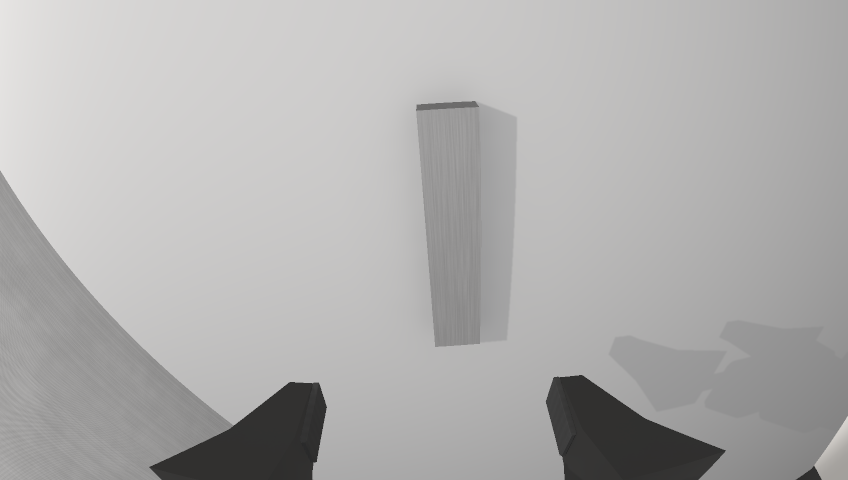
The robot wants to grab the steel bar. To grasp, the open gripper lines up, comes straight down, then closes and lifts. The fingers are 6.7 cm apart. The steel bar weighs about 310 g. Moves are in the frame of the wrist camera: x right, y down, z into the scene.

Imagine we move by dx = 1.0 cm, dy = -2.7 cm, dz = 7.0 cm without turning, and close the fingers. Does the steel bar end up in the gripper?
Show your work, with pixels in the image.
Open fingertips: (381, 280) and (527, 276)
Their height above the table: 2.2 cm
Way in: clear.
Between the pads: nothing. They close 0.9 cm short of it.
Answer: No

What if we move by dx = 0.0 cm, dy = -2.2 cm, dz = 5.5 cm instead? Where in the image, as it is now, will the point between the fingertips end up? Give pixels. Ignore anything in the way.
(433, 294)

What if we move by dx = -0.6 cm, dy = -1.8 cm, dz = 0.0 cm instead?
(415, 335)

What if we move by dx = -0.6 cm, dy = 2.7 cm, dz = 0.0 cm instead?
(416, 473)

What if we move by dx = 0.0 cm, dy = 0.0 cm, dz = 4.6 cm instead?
(433, 352)

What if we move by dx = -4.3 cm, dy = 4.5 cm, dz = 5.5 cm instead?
(337, 436)

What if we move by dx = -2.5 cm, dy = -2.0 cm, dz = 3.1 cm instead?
(365, 309)

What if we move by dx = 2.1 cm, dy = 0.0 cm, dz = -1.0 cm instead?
(517, 407)

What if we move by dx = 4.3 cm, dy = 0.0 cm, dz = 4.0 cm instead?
(542, 353)
